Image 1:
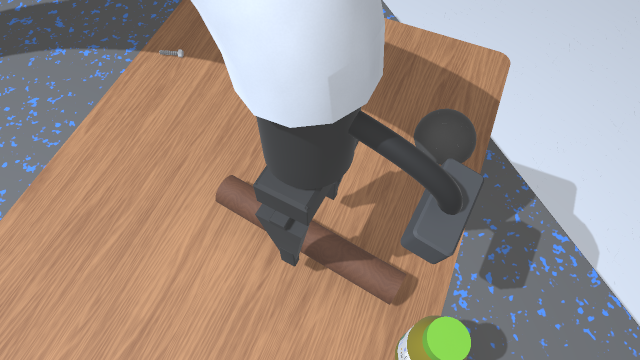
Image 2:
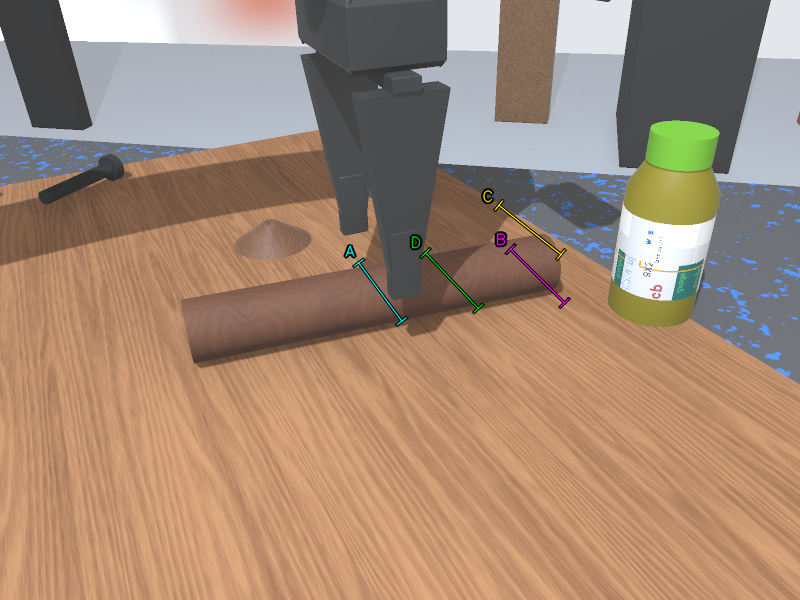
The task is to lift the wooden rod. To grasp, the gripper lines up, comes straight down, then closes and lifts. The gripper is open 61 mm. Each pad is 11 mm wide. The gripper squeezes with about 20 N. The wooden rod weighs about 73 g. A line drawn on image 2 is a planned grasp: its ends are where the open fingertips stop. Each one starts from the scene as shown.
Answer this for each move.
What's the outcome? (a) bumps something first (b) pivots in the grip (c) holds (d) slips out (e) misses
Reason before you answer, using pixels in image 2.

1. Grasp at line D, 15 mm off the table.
Open fingertips: [425, 252] and [478, 308]
Way in: clear.
The fingers overlap it by 15 mm from their tips.
Width at the pads: 29 mm
Once gripped, the pads press on it about 5° from head-on.
Weight: about 73 g
Center of mass: [380, 294], 37 mm horizontally from the middle of where it's gripped
The pads can hold that.
Answer: c

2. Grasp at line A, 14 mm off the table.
Open fingertips: [358, 262] and [401, 321]
Way in: clear.
The fingers overlap it by 15 mm from their tips.
Width at the pads: 29 mm
Once gripped, the pads press on it head-on.
Weight: about 73 g
Center of mass: [380, 294], 1 mm horizontally from the middle of where it's gripped
The pads can hold that.
Answer: c

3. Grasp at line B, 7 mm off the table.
Open fingertips: [510, 249] and [564, 302]
Way in: clear.
The fingers overlap it by 23 mm from their tips.
Width at the pads: 29 mm
Once gripped, the pads press on it head-on.
Weight: about 73 g
Center of mass: [380, 294], 88 mm horizontally from the middle of where it's gripped
The pads can hold that.
Answer: c
